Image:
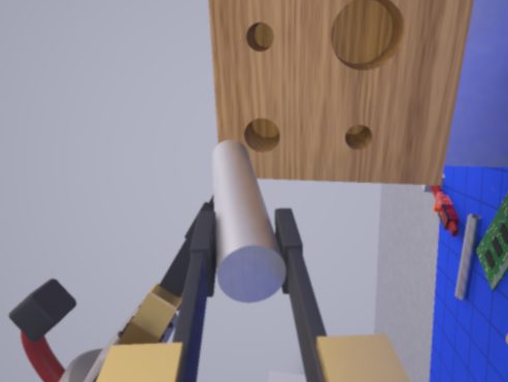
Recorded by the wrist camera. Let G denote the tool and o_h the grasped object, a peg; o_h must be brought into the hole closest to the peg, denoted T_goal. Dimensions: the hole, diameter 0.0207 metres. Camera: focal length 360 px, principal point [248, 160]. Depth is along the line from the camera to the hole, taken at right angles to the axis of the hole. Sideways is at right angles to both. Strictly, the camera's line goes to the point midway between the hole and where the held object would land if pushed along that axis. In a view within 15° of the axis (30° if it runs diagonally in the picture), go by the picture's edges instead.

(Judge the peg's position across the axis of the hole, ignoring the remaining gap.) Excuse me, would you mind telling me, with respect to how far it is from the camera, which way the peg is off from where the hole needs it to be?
Too far from the camera
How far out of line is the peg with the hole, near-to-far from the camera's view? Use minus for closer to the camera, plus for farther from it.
+14 mm
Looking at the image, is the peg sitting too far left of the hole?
Yes
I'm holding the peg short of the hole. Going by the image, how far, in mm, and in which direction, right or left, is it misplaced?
11 mm, left
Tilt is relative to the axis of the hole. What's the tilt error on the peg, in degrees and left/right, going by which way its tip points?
13° left
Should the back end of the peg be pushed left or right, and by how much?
Left, 13°
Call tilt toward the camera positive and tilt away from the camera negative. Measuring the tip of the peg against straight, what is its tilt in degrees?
-8°
